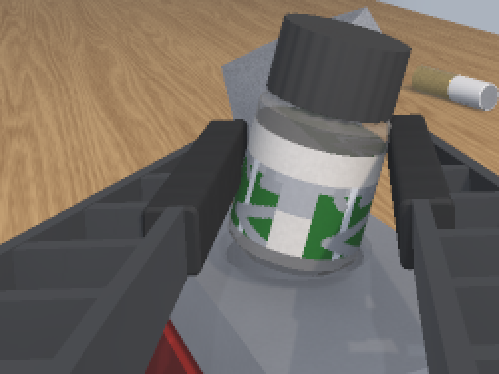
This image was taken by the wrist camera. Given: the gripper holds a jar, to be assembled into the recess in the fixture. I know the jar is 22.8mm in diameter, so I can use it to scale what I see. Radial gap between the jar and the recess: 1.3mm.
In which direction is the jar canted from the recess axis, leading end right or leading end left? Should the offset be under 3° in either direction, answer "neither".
left
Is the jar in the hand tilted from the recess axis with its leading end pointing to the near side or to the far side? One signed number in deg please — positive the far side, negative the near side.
1
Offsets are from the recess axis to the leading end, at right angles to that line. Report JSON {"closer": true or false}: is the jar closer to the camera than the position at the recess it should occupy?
{"closer": true}
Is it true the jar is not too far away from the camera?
Yes
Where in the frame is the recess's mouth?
(295, 244)
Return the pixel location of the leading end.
(290, 247)
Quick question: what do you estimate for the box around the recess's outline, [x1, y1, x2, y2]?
[226, 218, 363, 275]
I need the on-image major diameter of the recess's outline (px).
137 px
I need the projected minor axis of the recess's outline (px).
56 px
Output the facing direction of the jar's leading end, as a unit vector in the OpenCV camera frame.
[-0.26, 0.96, 0.13]
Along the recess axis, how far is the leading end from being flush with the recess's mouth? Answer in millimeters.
4 mm
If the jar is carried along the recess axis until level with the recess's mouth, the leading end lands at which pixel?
(288, 269)
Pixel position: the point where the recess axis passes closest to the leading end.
(296, 224)
